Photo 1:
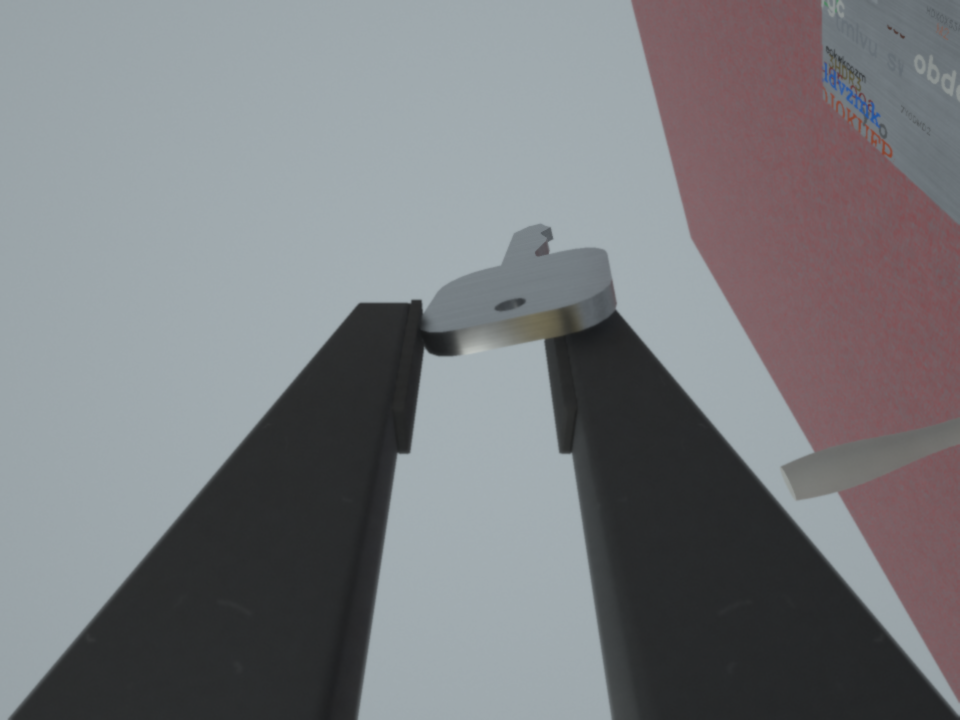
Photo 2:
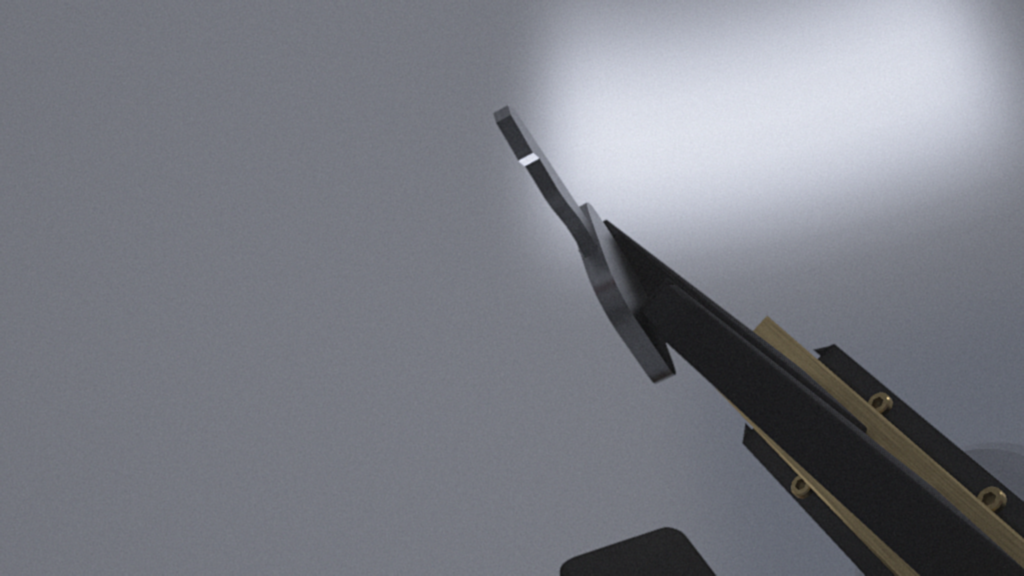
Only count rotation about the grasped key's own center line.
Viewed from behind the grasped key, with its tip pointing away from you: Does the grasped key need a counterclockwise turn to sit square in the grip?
no
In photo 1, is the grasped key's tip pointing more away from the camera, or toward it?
away
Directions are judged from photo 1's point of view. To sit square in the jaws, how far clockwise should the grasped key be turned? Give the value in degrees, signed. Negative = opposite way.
16
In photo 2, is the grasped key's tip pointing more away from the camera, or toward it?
toward
